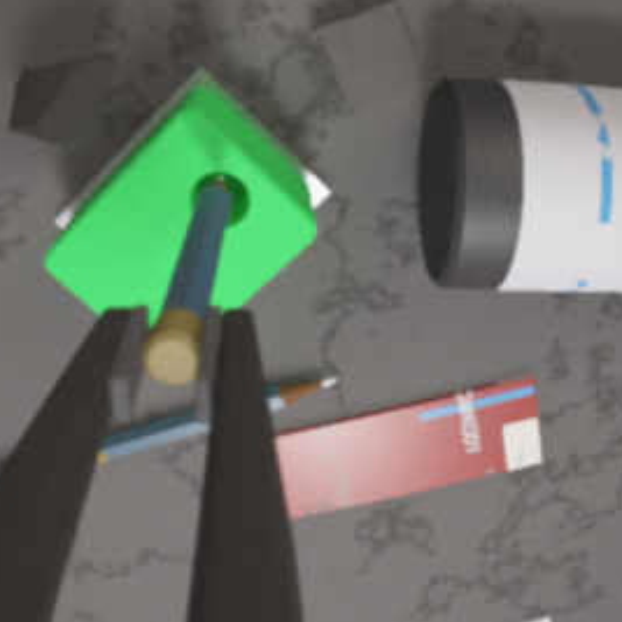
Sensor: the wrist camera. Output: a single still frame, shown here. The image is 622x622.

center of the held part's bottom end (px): (220, 179)
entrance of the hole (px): (219, 200)
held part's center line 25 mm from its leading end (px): (212, 209)
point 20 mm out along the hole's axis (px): (214, 226)
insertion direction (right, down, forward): [0.04, -0.44, 0.90]
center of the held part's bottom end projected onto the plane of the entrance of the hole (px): (220, 176)
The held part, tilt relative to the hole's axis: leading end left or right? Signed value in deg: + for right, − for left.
1
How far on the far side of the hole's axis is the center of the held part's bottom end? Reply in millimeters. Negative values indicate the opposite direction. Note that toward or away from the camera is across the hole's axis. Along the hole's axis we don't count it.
-6
